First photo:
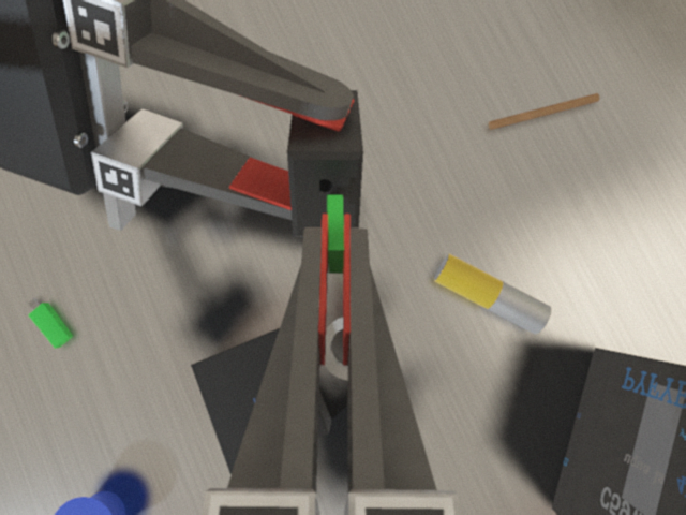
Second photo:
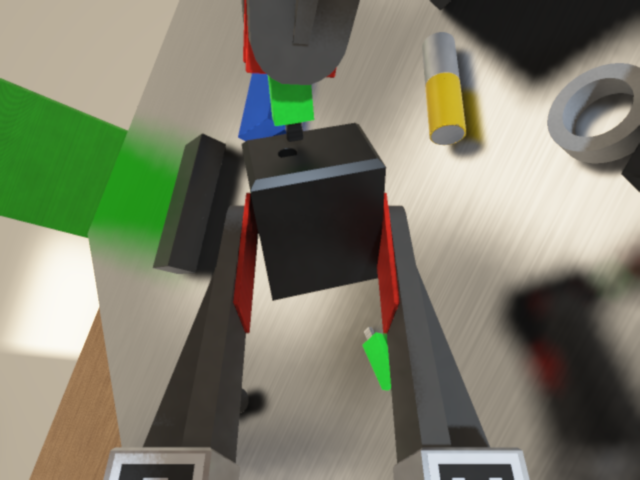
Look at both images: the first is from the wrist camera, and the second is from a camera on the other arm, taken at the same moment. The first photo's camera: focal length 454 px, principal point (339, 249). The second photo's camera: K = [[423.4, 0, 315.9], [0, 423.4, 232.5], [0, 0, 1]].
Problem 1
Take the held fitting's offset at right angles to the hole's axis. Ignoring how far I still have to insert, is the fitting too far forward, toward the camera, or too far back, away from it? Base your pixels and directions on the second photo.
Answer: It's too far back.
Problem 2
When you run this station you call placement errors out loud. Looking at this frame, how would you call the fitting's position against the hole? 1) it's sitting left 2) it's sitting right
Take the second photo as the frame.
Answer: 2
